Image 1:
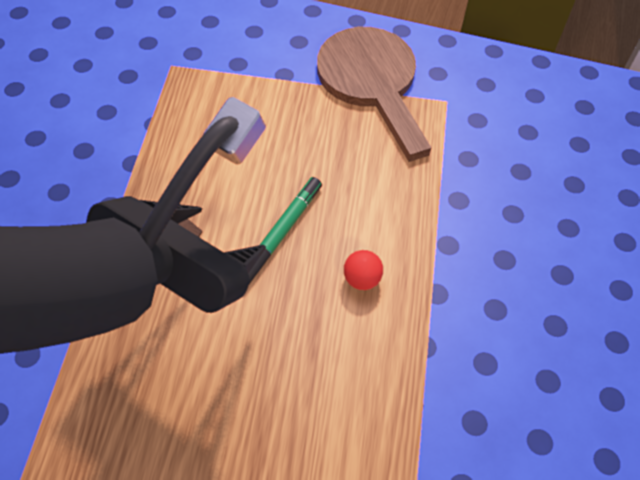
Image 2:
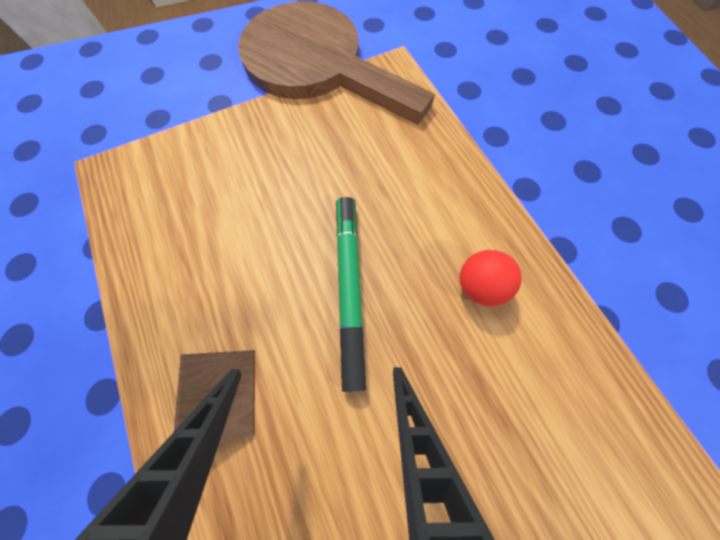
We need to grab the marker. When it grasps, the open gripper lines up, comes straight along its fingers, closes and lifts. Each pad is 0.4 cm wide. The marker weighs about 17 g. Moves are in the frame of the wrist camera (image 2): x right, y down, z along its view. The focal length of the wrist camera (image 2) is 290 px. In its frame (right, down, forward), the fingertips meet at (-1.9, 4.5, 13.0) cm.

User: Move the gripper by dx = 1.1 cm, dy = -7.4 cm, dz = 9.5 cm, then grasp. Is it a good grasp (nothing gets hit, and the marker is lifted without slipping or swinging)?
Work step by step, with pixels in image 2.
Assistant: Open fingertips: (305, 234) and (393, 232)
Their height above the table: 0.7 cm
Way in: clear.
The fingers overlap it by 1.6 cm from their tips.
Width at the pads: 1.5 cm
Once gripped, the pads press on it head-on.
Weight: about 17 g
Center of mass: (349, 287)
The pads can hold that.
Answer: Yes
